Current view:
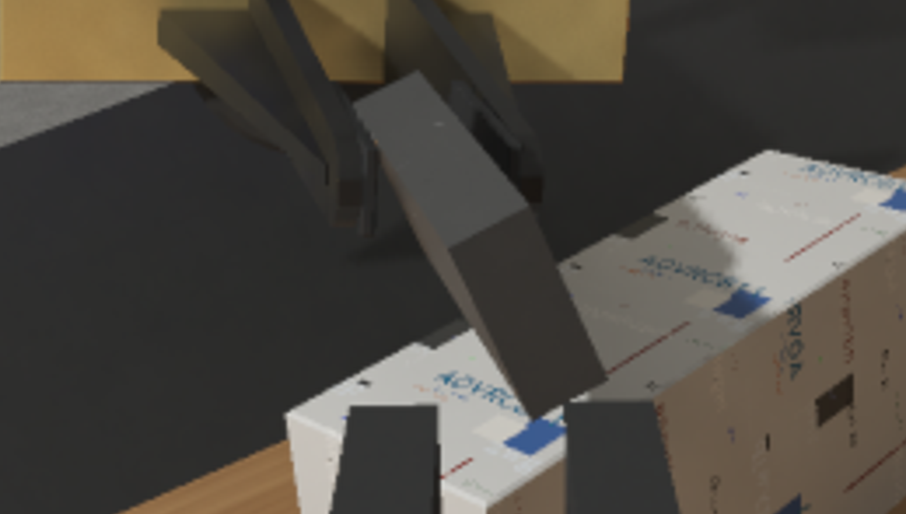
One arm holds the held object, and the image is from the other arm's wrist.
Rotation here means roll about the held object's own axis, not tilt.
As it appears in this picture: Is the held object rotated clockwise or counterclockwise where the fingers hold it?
Counterclockwise
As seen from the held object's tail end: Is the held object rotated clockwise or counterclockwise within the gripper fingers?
Clockwise
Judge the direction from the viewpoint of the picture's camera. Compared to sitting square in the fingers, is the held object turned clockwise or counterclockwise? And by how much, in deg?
Counterclockwise, 28°
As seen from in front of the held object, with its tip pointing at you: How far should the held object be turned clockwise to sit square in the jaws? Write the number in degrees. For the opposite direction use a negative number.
28
